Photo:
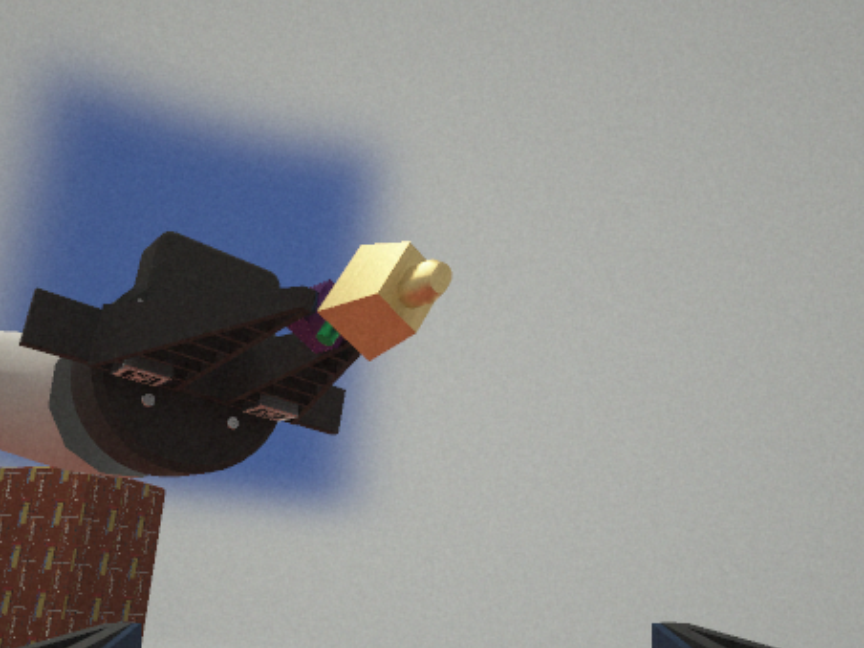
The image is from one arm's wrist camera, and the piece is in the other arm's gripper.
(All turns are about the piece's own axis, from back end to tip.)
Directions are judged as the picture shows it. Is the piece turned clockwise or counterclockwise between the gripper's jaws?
clockwise
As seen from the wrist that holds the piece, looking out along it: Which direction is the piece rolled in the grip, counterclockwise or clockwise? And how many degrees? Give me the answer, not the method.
22° counterclockwise
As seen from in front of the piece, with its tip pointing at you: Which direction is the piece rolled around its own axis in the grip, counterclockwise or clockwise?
clockwise
